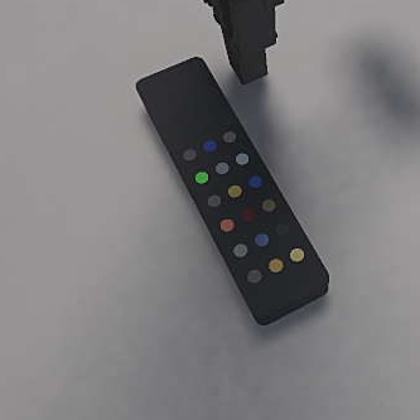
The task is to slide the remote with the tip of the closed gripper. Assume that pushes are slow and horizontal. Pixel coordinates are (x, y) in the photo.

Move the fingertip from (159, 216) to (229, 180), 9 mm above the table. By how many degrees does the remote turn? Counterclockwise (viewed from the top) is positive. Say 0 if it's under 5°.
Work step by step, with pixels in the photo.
In the photo, it goes mostly right.
The center of mass is at (227, 181).
The push's line passes through the center of mass.
Pushing right, through the center of mass, slides it with almost no turn.
Answer: 0
